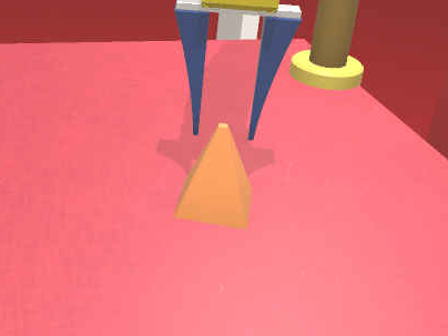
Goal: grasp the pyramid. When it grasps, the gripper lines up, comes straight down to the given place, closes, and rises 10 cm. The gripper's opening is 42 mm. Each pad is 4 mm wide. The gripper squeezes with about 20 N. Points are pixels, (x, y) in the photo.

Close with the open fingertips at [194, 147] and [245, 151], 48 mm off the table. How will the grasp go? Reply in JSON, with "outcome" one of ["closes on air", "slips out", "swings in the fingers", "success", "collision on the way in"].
{"outcome": "success"}
